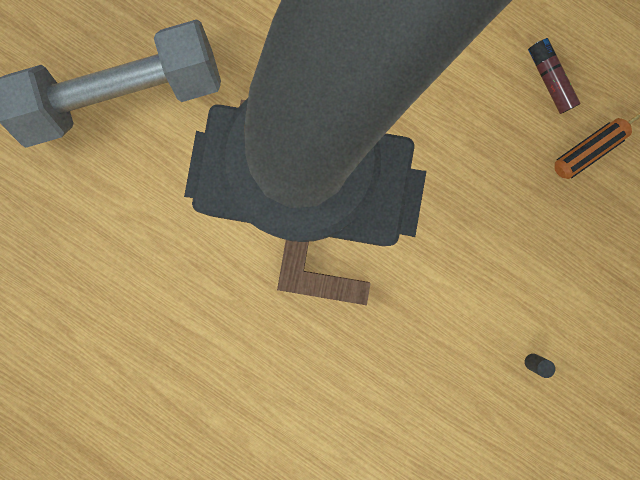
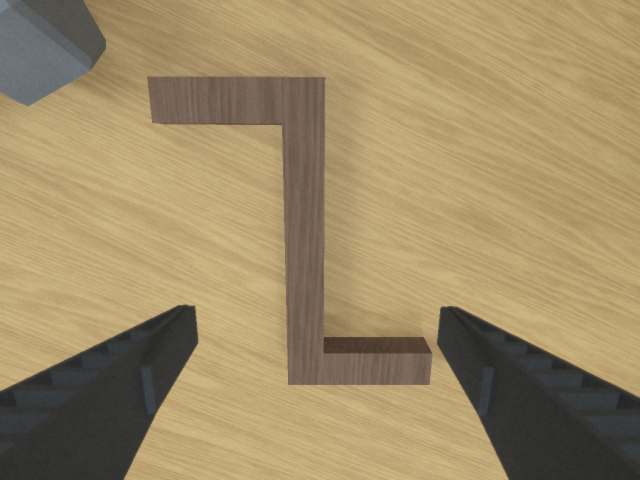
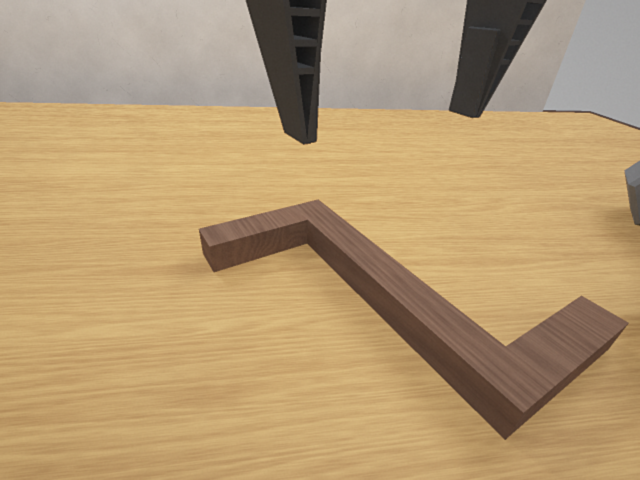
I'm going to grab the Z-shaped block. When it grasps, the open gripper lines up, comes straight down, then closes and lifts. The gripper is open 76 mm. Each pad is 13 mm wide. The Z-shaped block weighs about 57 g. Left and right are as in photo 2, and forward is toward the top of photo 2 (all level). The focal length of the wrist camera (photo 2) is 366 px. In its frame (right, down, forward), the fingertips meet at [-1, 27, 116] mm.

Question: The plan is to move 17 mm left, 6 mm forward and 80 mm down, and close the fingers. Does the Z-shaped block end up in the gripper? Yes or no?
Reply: Yes

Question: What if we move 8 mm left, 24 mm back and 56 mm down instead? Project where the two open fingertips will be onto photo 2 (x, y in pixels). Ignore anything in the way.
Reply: [223, 313] and [381, 313]

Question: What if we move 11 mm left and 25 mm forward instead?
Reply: [153, 248] and [408, 249]

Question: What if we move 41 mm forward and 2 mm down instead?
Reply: [187, 194] and [448, 196]

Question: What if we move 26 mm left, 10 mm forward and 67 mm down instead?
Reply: [187, 238] and [344, 239]

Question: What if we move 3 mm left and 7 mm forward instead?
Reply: [184, 303] and [429, 305]

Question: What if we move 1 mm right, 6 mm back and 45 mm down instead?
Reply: [235, 287] and [407, 288]

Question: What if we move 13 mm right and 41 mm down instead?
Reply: [258, 277] and [437, 278]

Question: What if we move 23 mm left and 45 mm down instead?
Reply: [176, 273] and [351, 274]
